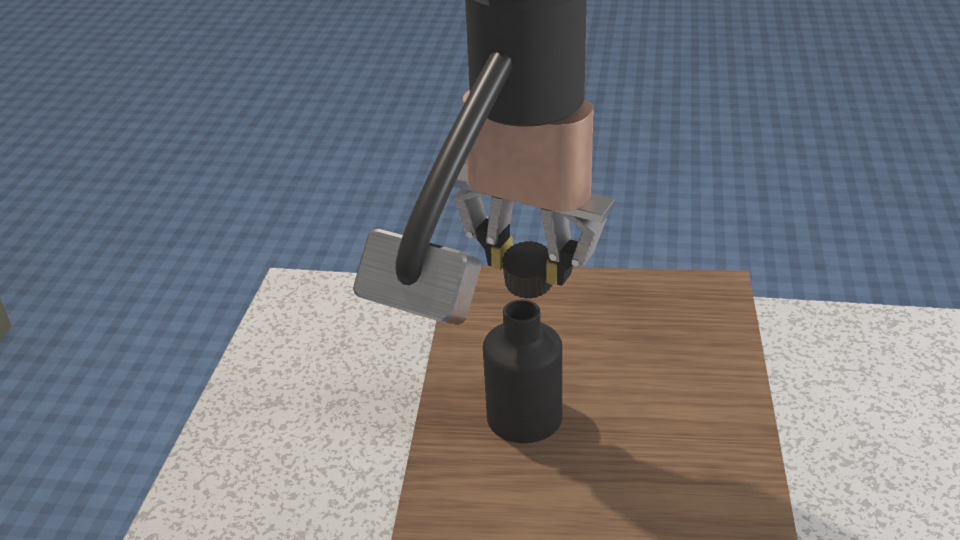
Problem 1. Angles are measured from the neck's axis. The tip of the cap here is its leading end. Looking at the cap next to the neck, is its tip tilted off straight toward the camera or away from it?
Its tip is tilted off away from the camera.
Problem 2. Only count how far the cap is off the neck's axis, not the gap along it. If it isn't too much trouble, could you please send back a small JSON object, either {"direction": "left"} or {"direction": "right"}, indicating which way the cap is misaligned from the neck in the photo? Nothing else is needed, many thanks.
{"direction": "right"}
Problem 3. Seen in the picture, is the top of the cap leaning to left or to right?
left
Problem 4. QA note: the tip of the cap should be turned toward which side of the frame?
Left
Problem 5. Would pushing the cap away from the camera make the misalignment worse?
No
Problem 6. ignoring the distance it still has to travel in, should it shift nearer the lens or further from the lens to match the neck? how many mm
further from the lens, 3 mm
